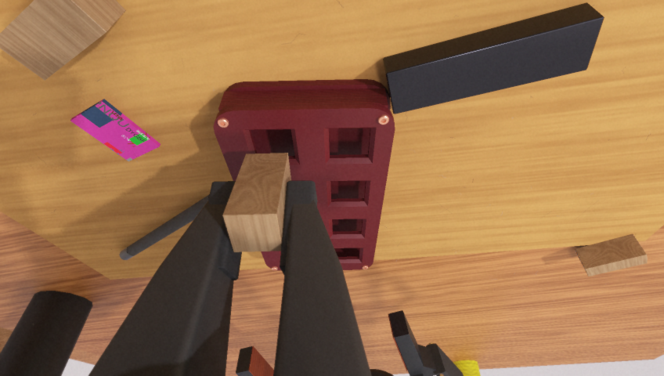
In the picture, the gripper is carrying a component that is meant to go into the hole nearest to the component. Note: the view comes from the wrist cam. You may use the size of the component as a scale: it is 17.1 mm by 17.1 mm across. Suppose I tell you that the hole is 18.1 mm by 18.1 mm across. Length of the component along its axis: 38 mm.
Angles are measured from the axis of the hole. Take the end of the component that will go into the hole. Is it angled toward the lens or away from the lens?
Away from the lens

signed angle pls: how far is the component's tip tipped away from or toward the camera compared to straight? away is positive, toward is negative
+14°

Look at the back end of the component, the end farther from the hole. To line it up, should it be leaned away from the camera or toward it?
Away

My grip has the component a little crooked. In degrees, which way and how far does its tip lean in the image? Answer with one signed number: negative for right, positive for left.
-3°

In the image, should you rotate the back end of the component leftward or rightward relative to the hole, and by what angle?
Rightward, 3°
